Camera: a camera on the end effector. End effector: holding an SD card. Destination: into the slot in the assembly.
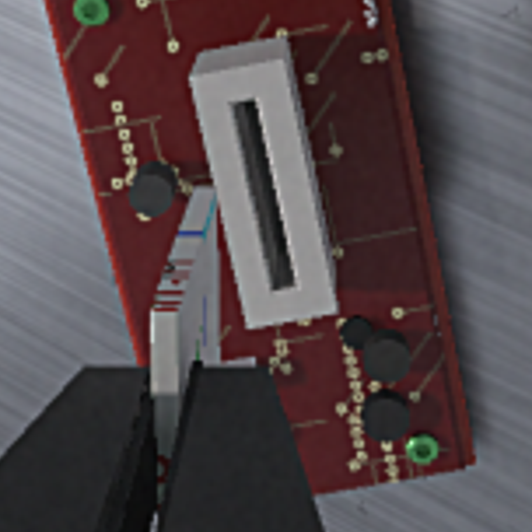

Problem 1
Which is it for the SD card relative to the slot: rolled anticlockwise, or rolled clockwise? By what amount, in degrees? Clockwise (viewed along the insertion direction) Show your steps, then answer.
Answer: Across its leading end, its midline runs from (197, 302) to (219, 302)
Matched to the slot, that would run from (198, 304) to (218, 300)
So it's rolled about 11° clockwise
Final answer: 11° clockwise
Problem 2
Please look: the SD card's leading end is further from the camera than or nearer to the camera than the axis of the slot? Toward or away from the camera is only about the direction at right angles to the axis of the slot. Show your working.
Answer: Leading end at (208, 302), slot at (265, 197)
Gap along the axis ≈ 31.2 mm
Pushed straight in, it lands at (229, 199)
Its miss has a component of 6.9 px further from the camera
Scale that way ≈ 7.7 px/mm
Offset = 6.9 / 7.7 = 0.9 mm
Final answer: further
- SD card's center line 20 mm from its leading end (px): (186, 390)
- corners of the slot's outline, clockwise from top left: (231, 104), (255, 99), (296, 287), (273, 292)
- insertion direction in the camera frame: [0.00, -0.26, 0.97]
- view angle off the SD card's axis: 22°
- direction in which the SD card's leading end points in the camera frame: [0.01, -0.22, 0.98]
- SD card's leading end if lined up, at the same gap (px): (252, 300)
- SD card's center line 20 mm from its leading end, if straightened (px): (188, 399)
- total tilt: 2°
